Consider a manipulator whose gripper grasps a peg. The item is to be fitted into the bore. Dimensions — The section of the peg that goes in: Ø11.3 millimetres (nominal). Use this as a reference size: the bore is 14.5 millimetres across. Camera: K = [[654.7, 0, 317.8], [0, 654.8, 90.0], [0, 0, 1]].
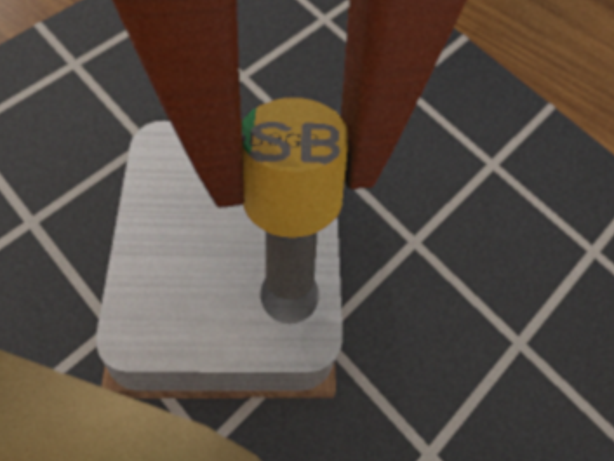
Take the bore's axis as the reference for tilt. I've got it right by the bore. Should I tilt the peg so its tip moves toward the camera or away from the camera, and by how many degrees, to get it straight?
Tip away from the camera, 13°
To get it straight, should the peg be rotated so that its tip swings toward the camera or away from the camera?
Away from the camera
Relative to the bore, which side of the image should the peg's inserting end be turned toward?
Left
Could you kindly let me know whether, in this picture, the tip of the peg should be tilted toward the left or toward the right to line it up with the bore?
The tip should be tilted toward the left.
